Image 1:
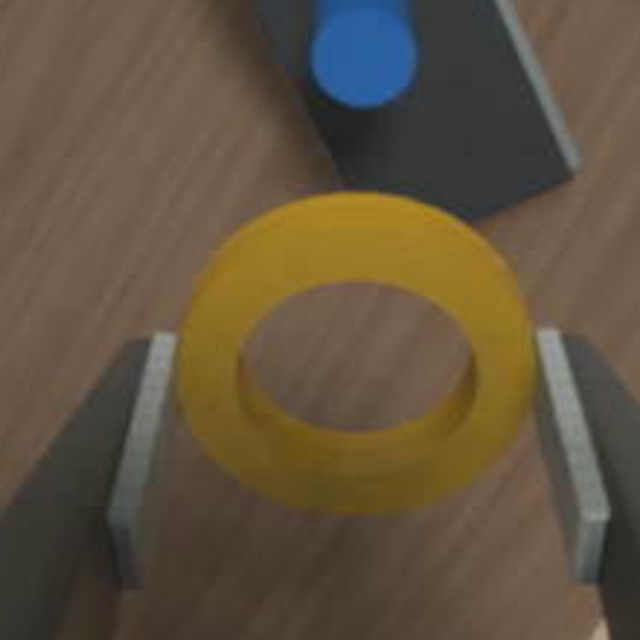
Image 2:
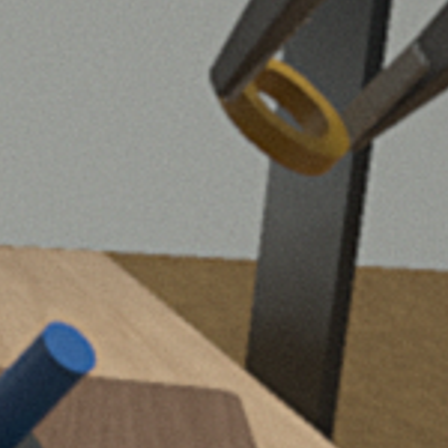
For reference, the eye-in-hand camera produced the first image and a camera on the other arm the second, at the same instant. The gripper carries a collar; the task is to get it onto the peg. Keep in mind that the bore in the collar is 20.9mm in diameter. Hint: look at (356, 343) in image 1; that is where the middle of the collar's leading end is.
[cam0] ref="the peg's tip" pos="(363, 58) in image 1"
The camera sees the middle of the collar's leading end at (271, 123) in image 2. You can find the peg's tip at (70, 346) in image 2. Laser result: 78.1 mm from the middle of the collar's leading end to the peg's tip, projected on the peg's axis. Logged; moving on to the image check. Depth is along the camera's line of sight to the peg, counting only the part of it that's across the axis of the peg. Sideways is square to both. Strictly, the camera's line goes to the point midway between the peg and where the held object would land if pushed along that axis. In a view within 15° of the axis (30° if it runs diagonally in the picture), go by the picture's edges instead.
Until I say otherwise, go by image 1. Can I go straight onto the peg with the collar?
Yes. It's lined up and straight, so guide it straight on.
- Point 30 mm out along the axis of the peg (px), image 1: (366, 137)
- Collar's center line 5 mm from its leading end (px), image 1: (356, 374)
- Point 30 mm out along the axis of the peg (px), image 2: (142, 269)
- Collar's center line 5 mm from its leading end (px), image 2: (287, 106)
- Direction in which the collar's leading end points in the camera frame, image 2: [-0.52, 0.62, 0.60]
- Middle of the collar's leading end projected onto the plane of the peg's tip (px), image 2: (64, 343)
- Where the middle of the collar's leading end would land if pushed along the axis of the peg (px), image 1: (352, 56)
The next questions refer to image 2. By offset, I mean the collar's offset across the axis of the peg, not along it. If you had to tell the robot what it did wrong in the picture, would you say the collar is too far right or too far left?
I'd say it's too far left.
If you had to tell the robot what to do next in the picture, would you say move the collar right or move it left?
I'd say move it right.
